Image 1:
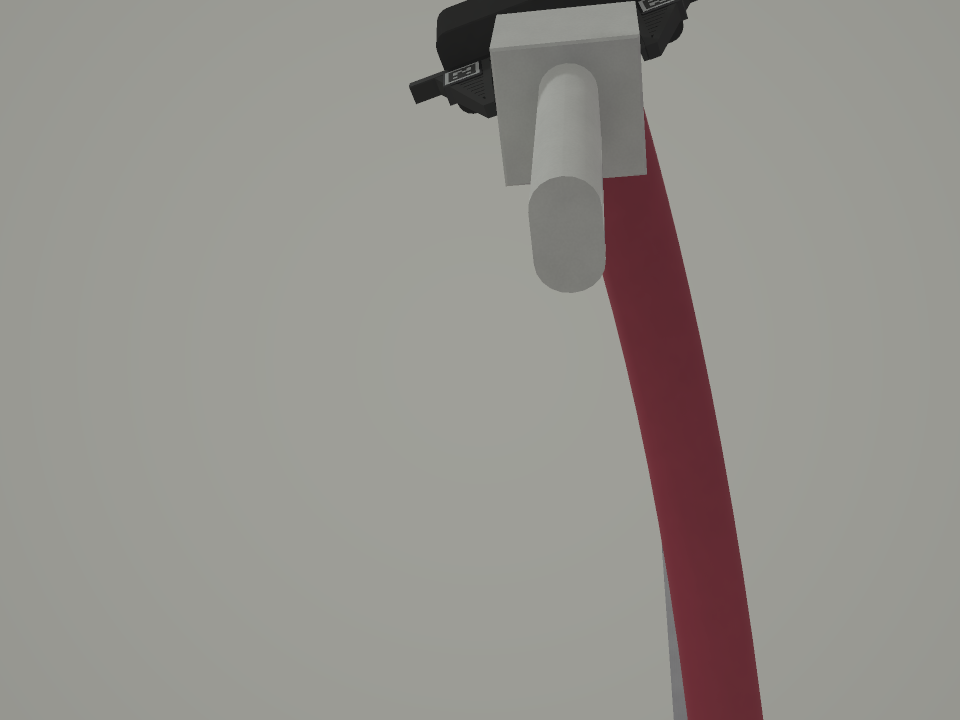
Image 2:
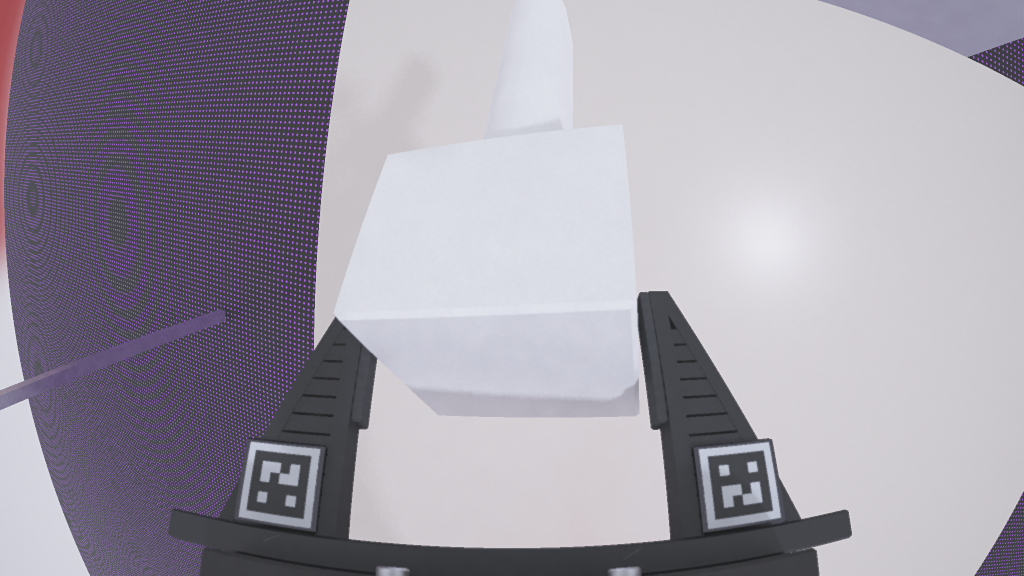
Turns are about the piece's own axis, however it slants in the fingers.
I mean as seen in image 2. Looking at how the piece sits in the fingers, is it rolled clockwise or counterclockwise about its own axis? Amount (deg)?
counterclockwise, 13.5°

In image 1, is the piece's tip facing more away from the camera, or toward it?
toward

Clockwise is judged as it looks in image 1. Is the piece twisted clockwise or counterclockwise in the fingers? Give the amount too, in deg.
clockwise, 13.5°

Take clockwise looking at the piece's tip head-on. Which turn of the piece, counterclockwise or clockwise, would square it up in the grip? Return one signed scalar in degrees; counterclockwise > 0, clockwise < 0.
+13.5
